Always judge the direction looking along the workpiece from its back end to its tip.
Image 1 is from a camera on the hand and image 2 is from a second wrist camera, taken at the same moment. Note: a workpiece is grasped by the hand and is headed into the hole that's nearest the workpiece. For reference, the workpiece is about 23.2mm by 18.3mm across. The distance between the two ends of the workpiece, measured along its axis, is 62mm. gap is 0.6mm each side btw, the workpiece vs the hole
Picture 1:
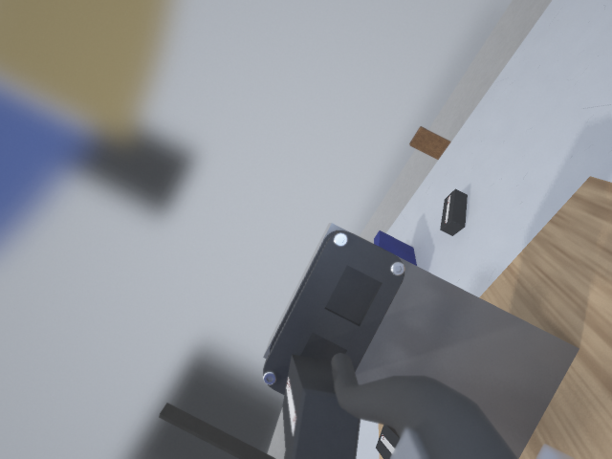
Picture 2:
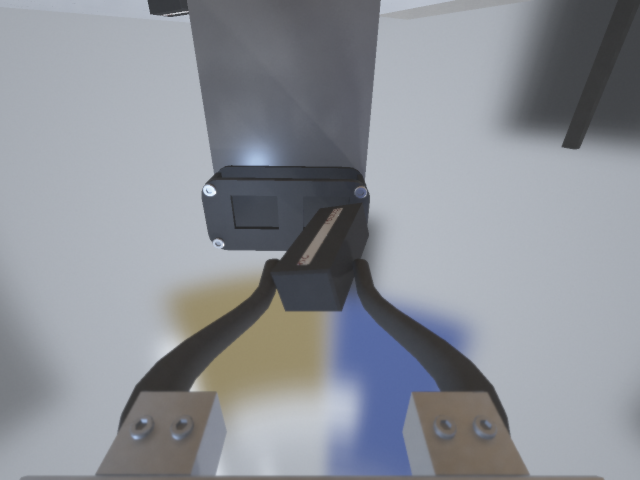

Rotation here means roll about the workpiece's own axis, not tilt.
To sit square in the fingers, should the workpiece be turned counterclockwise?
No
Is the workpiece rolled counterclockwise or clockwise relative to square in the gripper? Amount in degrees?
15 degrees counterclockwise
